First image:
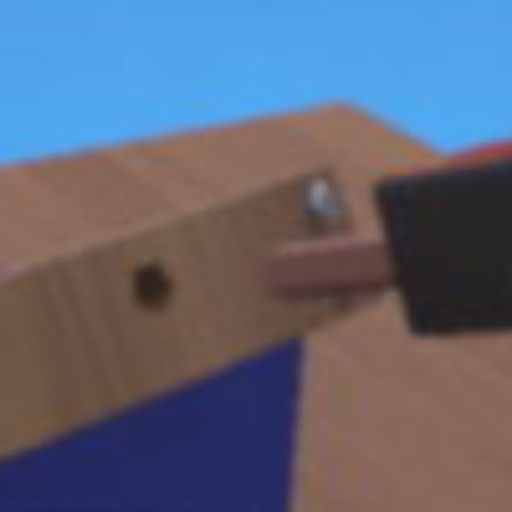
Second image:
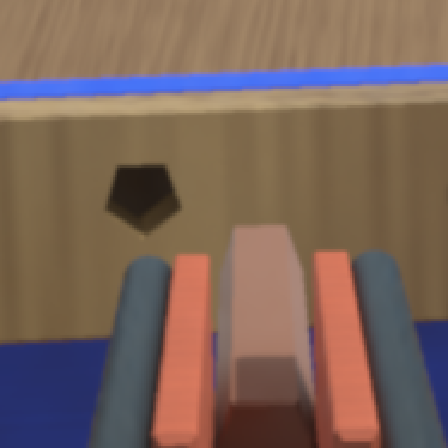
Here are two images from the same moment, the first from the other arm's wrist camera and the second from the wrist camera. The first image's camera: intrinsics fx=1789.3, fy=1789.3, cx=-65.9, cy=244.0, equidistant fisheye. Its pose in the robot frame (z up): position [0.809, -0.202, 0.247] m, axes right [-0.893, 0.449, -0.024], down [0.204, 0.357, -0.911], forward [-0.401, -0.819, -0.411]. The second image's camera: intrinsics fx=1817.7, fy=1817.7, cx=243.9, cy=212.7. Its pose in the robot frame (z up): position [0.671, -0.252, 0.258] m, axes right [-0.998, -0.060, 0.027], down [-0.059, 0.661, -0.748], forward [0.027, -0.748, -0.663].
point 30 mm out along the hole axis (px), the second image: [158, 249]
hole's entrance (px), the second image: [142, 198]
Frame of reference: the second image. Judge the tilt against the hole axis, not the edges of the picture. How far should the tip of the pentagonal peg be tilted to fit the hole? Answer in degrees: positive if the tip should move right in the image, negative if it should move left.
-6°
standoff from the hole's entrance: 14.4 mm
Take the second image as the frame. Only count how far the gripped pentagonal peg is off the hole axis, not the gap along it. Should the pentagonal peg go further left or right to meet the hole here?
left
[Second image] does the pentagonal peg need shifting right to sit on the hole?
no
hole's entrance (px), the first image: [152, 288]
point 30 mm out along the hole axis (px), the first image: [292, 237]
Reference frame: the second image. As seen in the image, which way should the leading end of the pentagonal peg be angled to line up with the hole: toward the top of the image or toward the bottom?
bottom
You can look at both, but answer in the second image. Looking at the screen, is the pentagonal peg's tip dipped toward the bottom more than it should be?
No
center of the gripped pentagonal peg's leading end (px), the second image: [261, 258]
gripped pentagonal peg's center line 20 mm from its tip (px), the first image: [374, 262]
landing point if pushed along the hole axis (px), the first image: [215, 295]
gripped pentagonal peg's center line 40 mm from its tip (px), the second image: [265, 430]
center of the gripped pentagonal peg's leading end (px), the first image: [279, 273]
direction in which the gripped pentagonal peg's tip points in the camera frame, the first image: [-0.43, 0.08, 0.90]
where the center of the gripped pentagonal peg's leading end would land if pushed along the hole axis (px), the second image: [245, 233]
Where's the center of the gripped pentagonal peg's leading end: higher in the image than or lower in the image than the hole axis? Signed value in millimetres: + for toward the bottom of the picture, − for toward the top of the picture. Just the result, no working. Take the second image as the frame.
3.7
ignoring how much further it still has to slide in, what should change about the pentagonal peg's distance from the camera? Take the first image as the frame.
make it closer
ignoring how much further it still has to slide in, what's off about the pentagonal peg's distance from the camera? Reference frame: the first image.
it's too far
